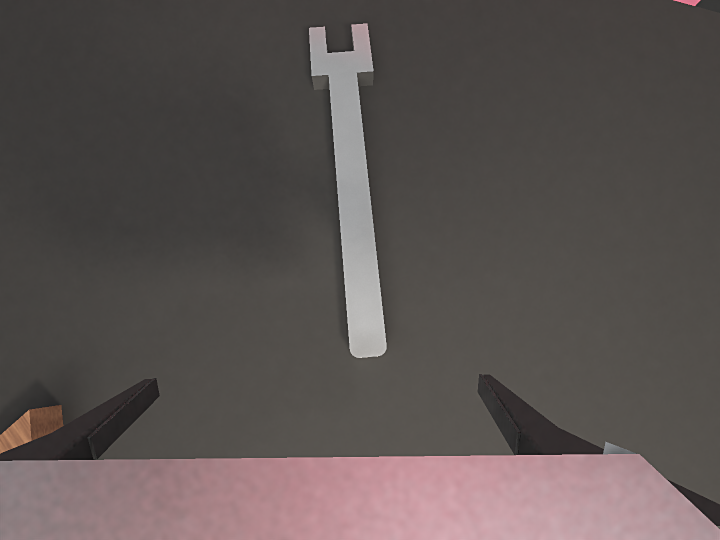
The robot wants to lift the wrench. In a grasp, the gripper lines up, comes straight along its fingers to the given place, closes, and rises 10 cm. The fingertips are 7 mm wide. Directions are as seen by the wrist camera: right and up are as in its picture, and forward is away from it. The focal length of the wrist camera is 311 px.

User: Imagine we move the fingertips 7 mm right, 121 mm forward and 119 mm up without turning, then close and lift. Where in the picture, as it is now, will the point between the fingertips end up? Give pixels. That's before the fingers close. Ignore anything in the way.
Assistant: (350, 151)

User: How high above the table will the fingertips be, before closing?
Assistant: 8 mm

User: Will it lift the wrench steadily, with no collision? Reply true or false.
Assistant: true

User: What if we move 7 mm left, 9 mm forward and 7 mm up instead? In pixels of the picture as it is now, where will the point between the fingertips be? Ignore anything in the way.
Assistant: (299, 355)

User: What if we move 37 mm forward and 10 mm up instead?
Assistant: (329, 329)

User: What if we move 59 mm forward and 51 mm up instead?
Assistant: (333, 239)

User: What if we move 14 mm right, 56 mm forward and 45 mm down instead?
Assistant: (361, 434)
